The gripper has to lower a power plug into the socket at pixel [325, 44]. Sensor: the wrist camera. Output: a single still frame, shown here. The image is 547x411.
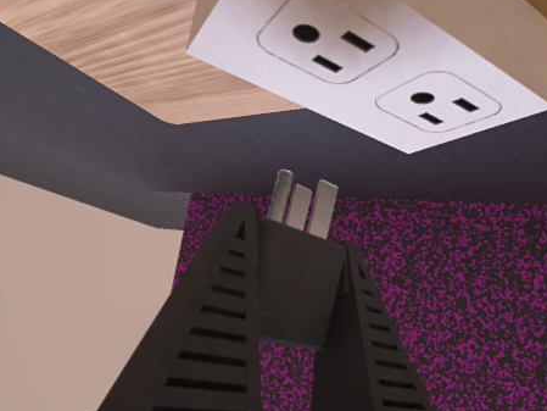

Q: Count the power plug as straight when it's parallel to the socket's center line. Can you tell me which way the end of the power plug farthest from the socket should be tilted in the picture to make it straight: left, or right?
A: Right
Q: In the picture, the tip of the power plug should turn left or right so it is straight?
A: left
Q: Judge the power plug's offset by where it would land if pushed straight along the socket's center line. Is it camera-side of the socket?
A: No.
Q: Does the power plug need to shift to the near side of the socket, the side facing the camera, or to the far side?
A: near
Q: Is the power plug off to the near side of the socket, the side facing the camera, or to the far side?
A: far
